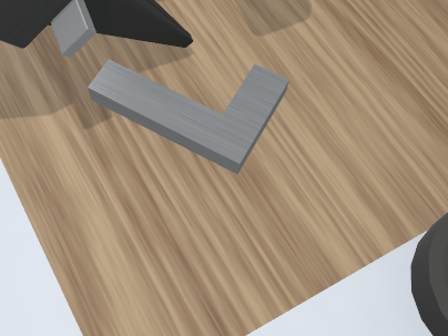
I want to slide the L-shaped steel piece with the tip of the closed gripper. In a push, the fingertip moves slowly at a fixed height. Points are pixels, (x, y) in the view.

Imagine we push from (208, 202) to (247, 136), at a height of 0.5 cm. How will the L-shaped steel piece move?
It slides, and turns counterclockwise by about 20° (seen from above).
